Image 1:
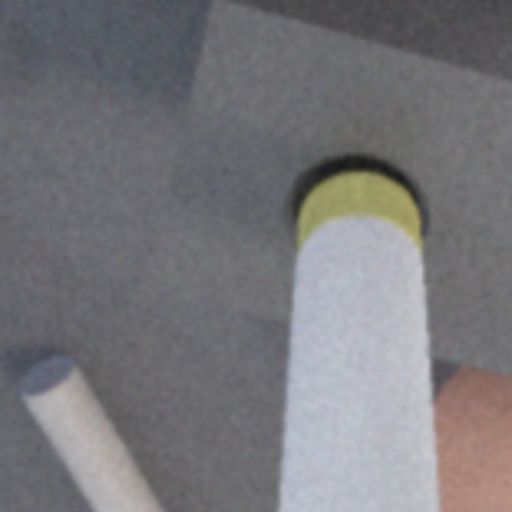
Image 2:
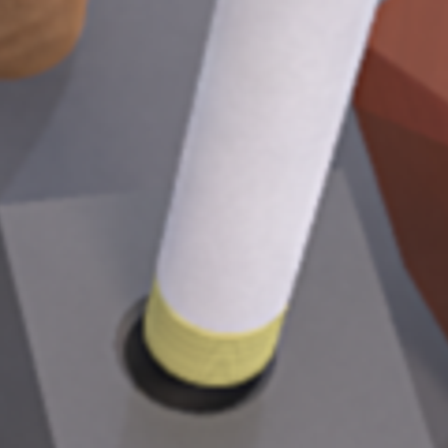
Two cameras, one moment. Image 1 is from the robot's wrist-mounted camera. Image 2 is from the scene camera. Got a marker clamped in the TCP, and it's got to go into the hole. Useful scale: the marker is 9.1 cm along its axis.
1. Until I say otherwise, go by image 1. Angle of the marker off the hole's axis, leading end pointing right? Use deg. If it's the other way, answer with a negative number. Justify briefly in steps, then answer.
Leading end at (359, 219)
30 mm back along its center line: (359, 413)
If it were straight, that would be at (350, 413)
The difference has a component of 9.2 px right
At about 11.87 px/mm, that's 9.2 / 11.87 = 0.8 mm
Its rear end leans asin(0.8 / 30) = 2° that way, so its leading end points left
Final answer: -2

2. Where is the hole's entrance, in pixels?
(356, 217)

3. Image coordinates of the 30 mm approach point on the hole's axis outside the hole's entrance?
(346, 406)

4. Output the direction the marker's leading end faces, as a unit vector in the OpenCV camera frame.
[-0.01, -0.58, 0.81]

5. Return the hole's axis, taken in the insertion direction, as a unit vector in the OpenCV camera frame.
[0.01, -0.58, 0.82]

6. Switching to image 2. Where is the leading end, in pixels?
(208, 336)

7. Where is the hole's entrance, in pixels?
(195, 349)

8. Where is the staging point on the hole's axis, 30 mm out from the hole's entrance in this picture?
(244, 135)

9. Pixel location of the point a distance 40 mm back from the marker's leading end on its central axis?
(284, 45)

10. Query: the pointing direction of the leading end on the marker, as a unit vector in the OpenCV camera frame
[-0.06, 0.48, 0.88]

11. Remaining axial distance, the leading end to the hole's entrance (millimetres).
1.9 mm

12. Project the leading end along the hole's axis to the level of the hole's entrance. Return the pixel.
(205, 349)

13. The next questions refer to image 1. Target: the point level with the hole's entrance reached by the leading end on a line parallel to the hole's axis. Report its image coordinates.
(359, 209)
